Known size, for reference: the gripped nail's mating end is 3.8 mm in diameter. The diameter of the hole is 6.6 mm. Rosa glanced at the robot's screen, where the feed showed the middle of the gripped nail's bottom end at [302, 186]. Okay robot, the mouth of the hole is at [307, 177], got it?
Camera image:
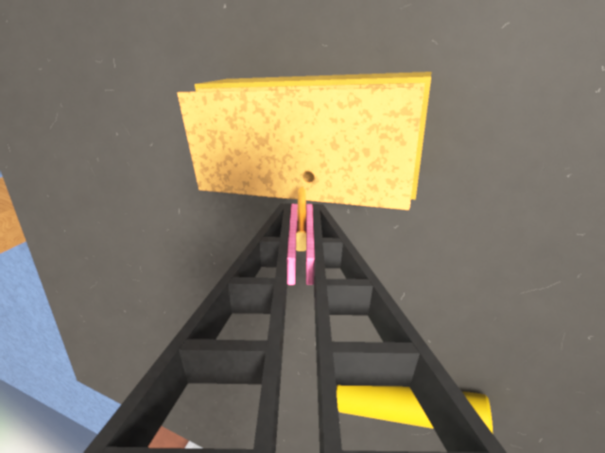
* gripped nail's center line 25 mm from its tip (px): [301, 208]
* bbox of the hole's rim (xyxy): [302, 171, 313, 183]
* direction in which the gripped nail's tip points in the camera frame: [0.01, -0.50, 0.86]
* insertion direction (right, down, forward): [0.33, -0.47, 0.82]
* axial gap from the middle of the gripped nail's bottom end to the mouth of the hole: 7.1 mm
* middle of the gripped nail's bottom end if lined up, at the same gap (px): [303, 182]
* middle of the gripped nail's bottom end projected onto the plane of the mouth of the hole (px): [306, 181]

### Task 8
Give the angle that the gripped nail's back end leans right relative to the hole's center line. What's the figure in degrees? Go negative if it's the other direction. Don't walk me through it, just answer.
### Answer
+19

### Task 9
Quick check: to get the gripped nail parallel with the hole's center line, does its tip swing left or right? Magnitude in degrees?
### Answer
right, 19°

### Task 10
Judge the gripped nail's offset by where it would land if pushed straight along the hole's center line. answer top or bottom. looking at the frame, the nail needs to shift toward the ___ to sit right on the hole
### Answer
top

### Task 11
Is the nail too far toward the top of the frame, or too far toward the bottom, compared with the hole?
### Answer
Too far toward the bottom

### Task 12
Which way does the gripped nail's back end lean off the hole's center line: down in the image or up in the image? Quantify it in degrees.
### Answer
0°
